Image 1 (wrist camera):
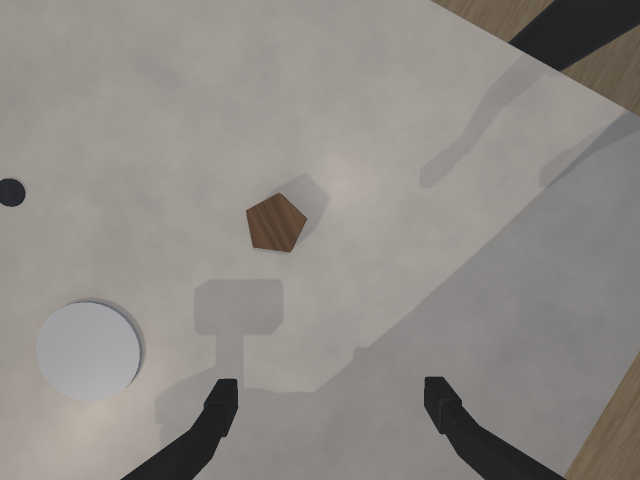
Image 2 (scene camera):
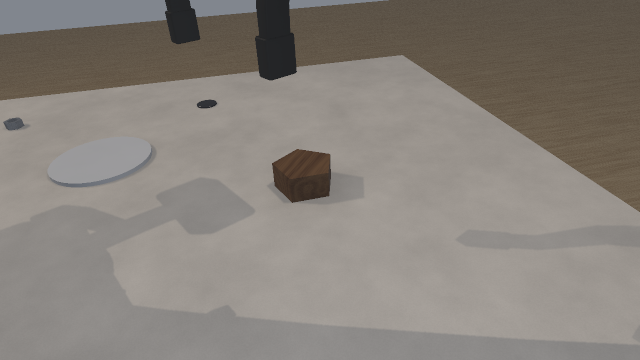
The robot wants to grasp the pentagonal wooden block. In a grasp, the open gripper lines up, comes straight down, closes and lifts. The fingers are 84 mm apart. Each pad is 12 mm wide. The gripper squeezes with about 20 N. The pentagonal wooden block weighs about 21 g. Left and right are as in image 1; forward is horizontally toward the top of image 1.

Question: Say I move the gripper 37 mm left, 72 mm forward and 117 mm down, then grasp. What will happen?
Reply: It's held firmly, and lifts cleanly.

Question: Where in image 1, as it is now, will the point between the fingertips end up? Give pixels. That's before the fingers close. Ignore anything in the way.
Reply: (279, 225)

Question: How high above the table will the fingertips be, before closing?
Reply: 14 mm

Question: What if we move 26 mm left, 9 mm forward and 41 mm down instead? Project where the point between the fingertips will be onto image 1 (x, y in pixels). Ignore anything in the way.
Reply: (283, 336)

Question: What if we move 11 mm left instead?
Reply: (307, 393)

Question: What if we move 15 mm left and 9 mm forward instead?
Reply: (297, 373)

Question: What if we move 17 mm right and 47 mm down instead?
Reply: (355, 346)
